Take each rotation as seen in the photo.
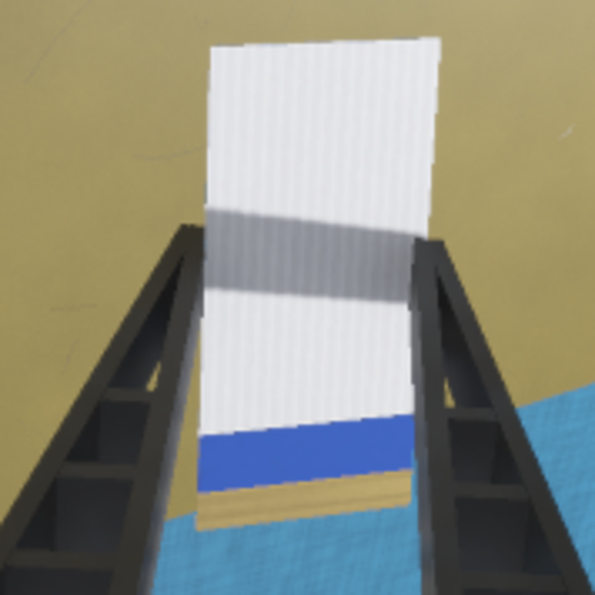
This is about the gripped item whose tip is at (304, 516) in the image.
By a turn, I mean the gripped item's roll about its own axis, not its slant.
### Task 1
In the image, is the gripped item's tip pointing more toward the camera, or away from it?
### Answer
Away

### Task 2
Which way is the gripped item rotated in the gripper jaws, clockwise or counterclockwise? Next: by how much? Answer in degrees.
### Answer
Counterclockwise, 15°

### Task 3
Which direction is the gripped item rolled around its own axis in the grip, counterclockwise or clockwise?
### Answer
Counterclockwise
